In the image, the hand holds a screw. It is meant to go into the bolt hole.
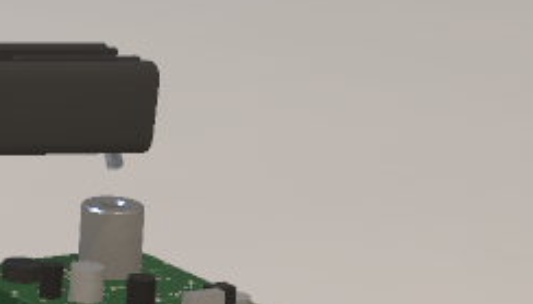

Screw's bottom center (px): [115, 166]
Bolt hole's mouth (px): [113, 203]
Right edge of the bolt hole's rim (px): [125, 204]
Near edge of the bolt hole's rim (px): [112, 207]
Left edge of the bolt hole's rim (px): [100, 203]
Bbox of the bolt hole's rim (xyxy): [100, 200, 125, 207]
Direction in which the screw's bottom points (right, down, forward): [0.26, 0.90, 0.34]
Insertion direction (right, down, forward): [-0.03, 0.97, 0.23]
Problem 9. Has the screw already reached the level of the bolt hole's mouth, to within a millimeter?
No
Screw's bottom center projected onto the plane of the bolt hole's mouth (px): [113, 203]
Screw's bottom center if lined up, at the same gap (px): [115, 166]
